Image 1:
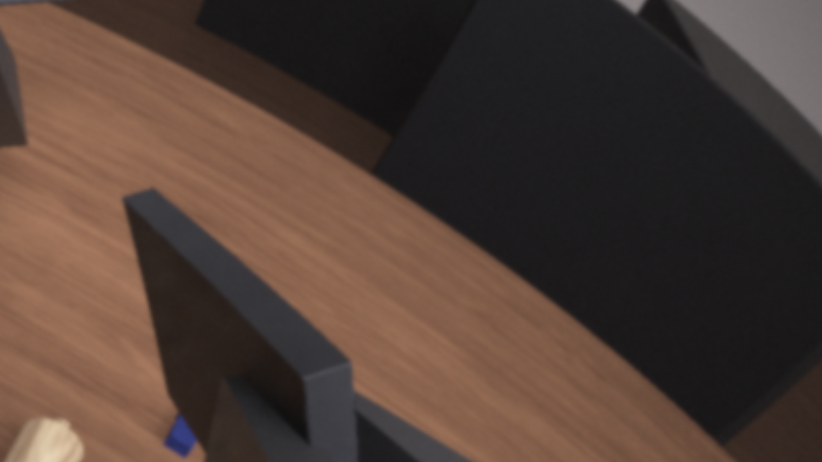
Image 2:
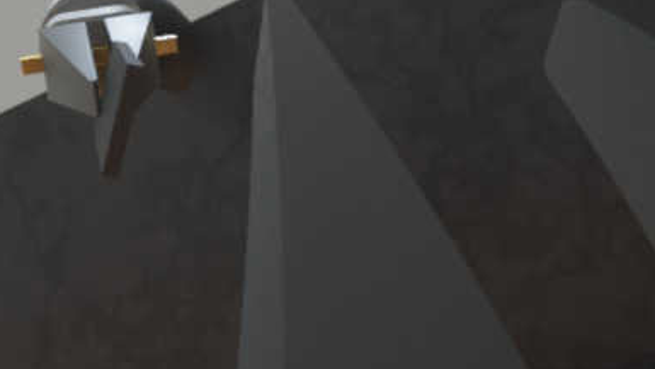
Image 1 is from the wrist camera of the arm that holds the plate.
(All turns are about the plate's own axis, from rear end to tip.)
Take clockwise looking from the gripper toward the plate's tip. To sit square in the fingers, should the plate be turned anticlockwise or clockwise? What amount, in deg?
Clockwise, 20.6 degrees
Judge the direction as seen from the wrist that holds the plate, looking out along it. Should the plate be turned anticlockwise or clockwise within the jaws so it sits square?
Clockwise
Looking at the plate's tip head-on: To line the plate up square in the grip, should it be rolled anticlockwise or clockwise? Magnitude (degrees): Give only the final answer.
Anticlockwise, 20.6 degrees
